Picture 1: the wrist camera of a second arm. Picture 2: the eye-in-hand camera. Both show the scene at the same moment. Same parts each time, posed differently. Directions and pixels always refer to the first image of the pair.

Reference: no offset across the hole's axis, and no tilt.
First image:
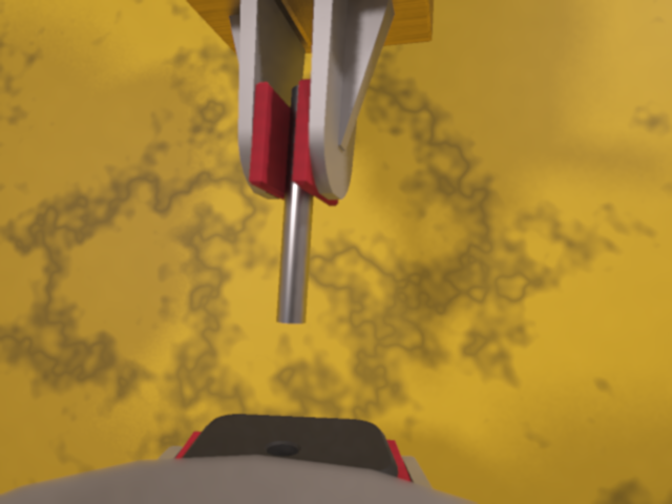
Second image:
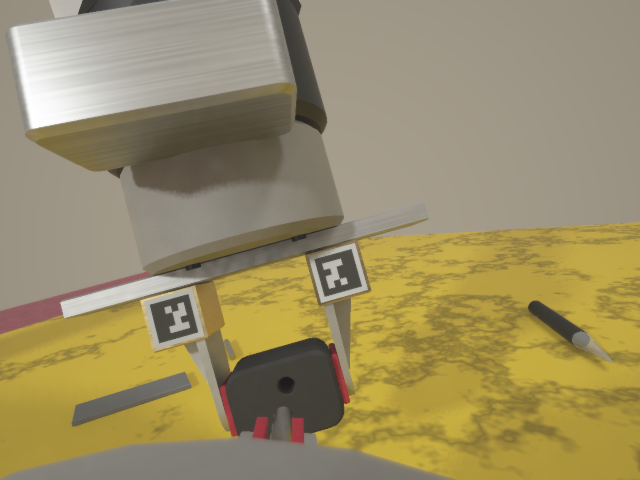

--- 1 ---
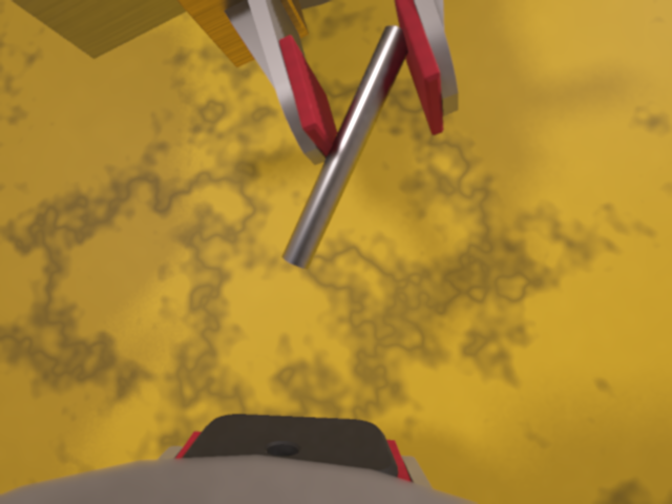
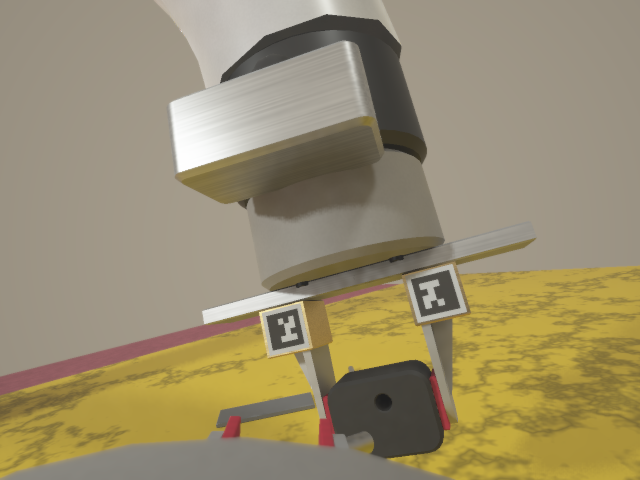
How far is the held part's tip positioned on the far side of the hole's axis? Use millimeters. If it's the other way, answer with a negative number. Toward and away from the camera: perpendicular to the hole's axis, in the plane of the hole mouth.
0
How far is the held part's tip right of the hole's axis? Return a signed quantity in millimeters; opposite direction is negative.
0
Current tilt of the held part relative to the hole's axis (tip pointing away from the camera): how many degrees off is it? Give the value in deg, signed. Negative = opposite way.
14
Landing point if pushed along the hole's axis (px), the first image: (283,448)

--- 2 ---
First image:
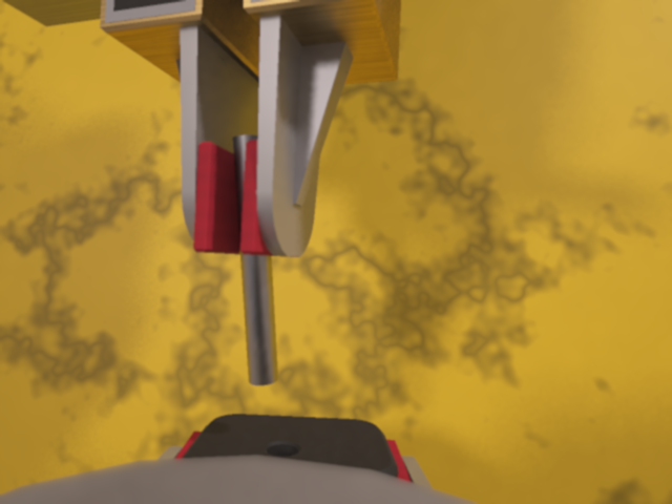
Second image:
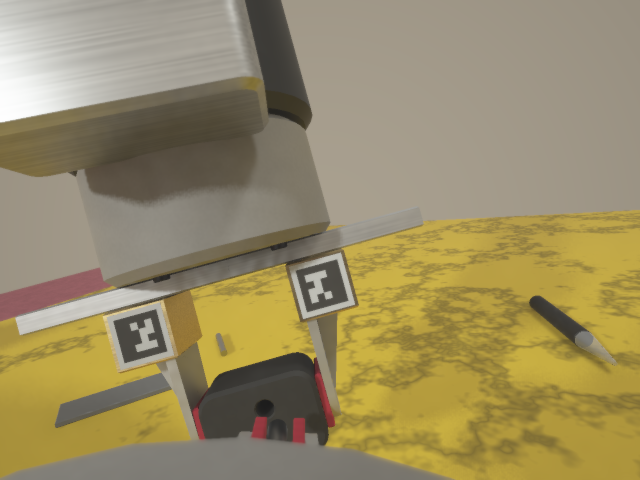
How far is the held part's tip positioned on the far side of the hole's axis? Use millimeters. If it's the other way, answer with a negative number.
1
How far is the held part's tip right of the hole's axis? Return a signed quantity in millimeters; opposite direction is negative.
-4
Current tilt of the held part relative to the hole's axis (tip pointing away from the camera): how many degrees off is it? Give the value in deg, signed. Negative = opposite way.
9
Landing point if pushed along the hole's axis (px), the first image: (259,444)
